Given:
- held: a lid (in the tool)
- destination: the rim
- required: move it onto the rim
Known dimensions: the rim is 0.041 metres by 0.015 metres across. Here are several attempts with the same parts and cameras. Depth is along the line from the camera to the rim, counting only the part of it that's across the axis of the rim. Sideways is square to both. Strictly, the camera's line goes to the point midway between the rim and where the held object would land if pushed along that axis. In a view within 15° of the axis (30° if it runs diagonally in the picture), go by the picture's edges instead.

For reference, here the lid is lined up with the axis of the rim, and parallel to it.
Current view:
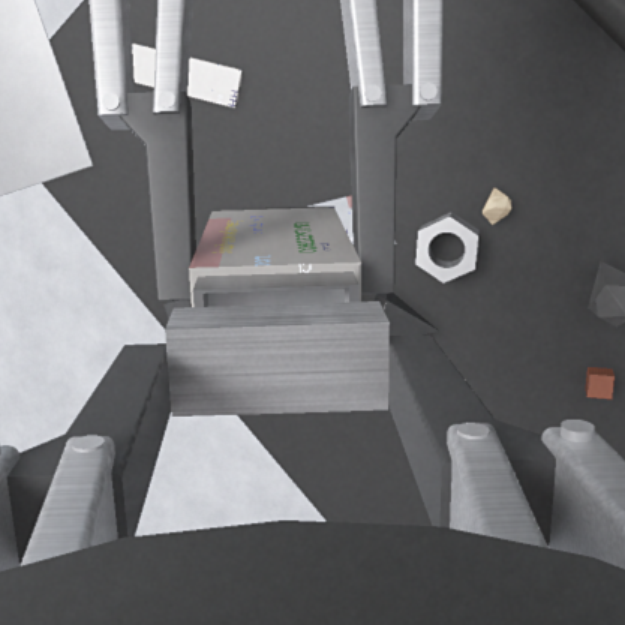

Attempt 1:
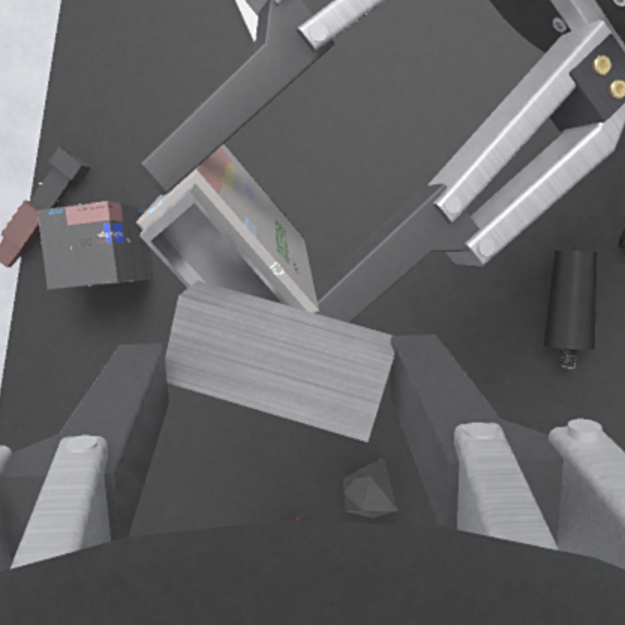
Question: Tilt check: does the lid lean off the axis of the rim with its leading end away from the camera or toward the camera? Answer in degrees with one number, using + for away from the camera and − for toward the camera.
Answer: 2
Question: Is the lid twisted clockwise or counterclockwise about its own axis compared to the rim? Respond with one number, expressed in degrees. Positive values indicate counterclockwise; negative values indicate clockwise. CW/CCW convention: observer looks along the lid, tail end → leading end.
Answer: 36
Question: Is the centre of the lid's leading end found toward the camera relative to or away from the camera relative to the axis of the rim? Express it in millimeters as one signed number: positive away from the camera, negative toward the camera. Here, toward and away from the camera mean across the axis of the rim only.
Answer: 12.5
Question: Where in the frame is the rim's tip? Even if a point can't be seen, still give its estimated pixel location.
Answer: (226, 282)
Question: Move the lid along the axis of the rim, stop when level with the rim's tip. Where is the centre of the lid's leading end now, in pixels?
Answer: (284, 338)

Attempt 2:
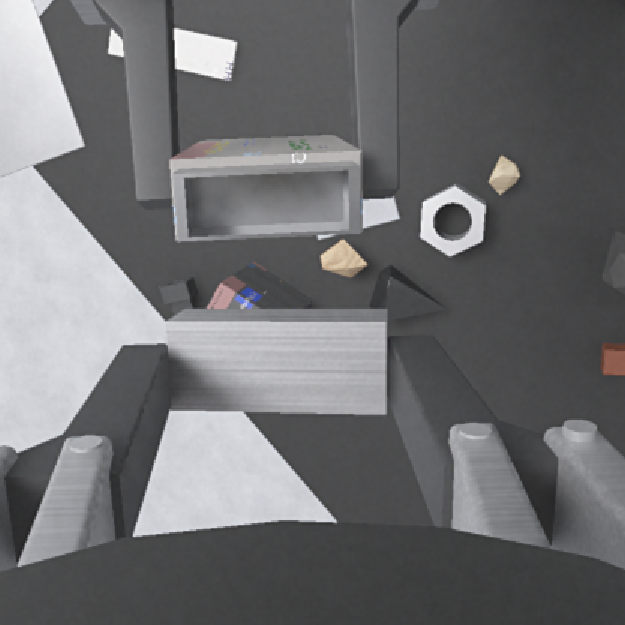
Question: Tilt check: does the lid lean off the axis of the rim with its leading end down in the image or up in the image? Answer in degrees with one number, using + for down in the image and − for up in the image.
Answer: 4
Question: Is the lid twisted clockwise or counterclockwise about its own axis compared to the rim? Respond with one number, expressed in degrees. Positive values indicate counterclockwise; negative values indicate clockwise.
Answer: -1
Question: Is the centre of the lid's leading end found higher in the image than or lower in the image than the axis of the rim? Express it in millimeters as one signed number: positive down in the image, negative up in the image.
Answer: 31.8
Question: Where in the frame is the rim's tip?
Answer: (267, 204)
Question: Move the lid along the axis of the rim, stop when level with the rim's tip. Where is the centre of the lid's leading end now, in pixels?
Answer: (285, 341)

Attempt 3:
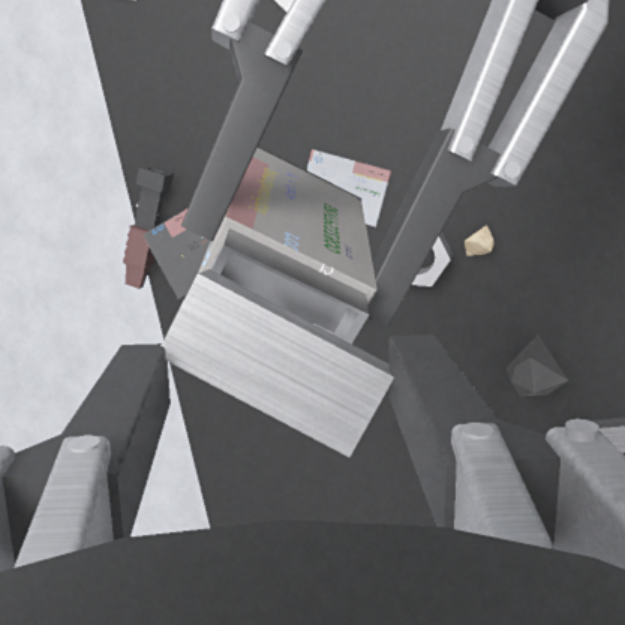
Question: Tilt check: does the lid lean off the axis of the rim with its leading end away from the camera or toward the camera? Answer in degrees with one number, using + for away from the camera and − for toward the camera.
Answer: 17
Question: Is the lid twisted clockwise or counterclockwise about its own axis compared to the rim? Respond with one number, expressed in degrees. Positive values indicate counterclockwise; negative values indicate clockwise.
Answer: -1
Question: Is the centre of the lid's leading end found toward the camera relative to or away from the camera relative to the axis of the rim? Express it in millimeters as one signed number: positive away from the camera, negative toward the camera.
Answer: 0.2
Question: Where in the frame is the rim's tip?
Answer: (284, 304)
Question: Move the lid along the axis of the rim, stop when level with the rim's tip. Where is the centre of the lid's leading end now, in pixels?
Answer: (284, 305)

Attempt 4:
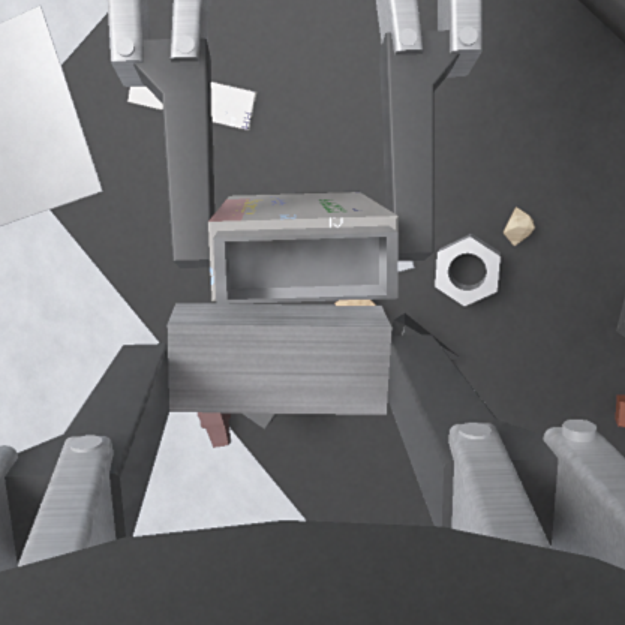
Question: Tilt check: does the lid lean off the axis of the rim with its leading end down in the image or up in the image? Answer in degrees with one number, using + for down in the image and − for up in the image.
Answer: -5
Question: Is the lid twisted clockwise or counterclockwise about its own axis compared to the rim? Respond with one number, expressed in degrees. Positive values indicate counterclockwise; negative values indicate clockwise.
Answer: -3
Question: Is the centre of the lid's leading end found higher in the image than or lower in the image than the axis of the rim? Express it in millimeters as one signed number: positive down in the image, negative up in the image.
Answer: 16.6
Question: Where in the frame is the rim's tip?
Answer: (306, 268)
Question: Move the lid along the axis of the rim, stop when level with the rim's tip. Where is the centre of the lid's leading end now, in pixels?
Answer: (278, 340)

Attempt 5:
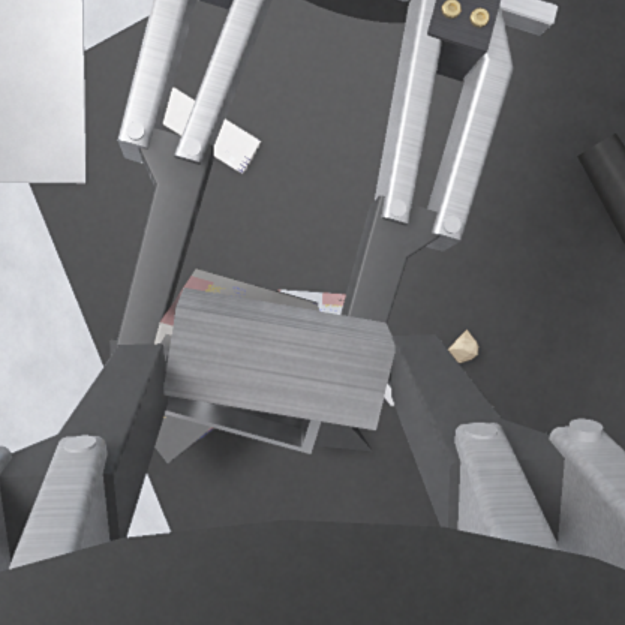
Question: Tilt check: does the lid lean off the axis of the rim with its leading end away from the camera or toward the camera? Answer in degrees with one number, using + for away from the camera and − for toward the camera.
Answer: -5
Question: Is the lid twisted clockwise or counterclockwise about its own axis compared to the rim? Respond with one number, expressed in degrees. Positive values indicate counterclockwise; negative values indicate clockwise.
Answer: 6
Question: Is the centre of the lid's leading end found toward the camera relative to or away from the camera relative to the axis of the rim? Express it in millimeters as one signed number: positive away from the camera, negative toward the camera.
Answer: -15.3
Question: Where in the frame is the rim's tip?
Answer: (235, 401)
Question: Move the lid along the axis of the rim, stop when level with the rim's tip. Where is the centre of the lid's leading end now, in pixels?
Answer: (277, 341)

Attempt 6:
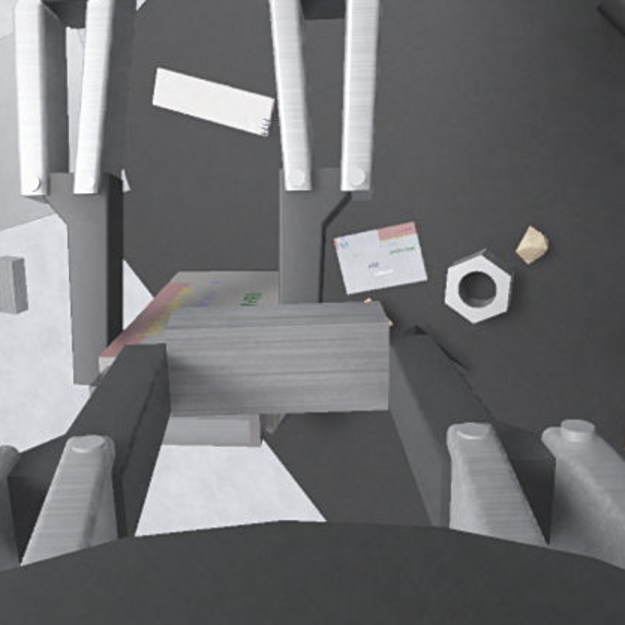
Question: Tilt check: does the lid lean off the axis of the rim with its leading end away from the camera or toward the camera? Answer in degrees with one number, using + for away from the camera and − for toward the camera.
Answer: 3
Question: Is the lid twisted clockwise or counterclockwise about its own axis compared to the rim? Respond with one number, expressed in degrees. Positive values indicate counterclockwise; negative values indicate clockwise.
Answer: 0
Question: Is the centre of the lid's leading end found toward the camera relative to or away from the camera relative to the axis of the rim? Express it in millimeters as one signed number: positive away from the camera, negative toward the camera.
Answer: -29.1
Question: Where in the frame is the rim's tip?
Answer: (174, 417)
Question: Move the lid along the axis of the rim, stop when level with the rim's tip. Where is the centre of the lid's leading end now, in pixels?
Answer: (279, 339)

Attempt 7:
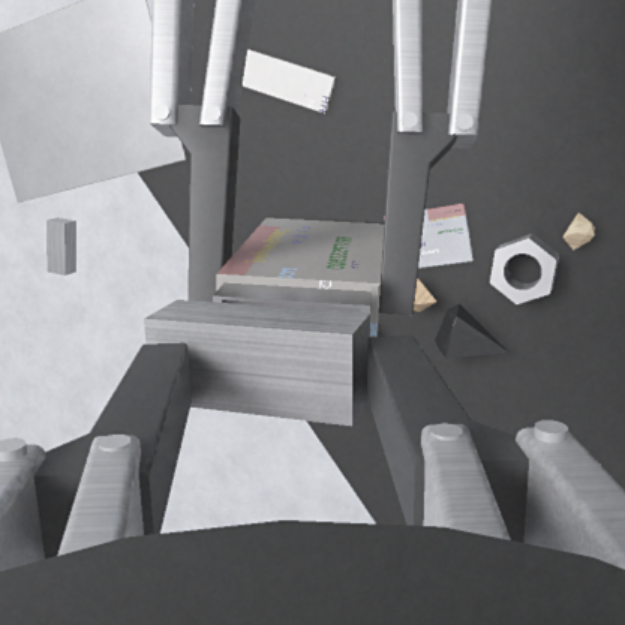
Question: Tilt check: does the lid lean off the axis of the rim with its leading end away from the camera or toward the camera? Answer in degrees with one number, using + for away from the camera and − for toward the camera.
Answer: -4
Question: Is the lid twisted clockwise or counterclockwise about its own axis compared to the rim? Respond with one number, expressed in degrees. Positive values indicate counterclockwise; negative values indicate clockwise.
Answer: 3
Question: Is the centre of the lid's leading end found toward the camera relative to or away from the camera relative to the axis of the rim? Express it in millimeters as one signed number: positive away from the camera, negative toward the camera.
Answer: -5.2
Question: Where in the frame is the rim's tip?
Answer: (289, 328)
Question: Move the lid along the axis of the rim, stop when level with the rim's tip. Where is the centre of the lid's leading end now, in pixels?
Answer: (289, 307)
